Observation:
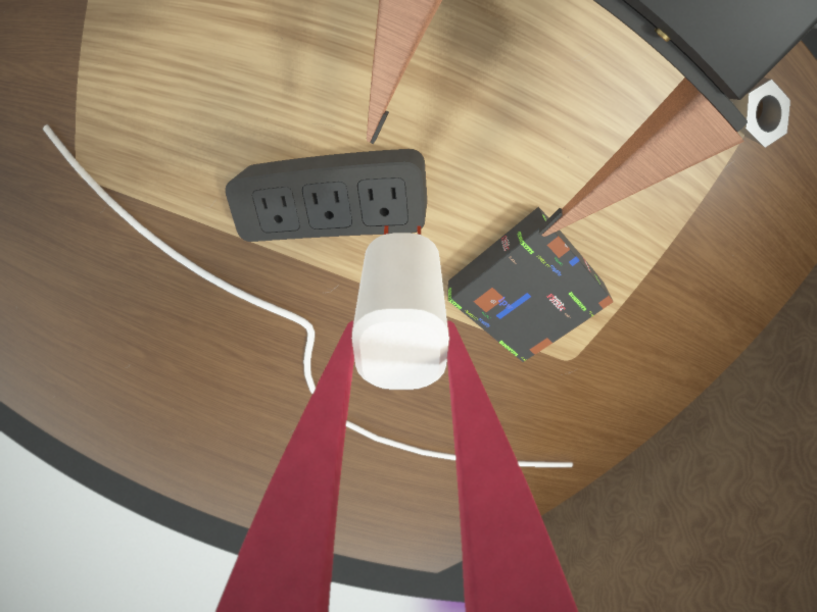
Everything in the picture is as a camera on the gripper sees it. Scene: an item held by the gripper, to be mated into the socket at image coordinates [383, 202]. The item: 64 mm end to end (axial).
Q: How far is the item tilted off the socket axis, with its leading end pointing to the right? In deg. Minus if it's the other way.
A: -5

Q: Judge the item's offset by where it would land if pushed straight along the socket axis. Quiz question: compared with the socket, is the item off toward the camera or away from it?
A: Toward it

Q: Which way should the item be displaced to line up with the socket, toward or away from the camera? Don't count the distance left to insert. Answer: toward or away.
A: away

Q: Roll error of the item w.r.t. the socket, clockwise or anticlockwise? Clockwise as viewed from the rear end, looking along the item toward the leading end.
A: Clockwise

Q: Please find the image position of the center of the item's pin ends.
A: (402, 243)

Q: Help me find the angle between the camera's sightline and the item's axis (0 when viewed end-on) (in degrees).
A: 30°

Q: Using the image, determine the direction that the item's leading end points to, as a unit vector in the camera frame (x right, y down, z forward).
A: [0.00, -0.62, 0.78]

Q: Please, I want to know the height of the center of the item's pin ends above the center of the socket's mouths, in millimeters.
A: 62.0 mm

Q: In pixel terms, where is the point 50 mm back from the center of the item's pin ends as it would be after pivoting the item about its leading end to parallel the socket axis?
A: (386, 323)

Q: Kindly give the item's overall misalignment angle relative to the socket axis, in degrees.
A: 5°
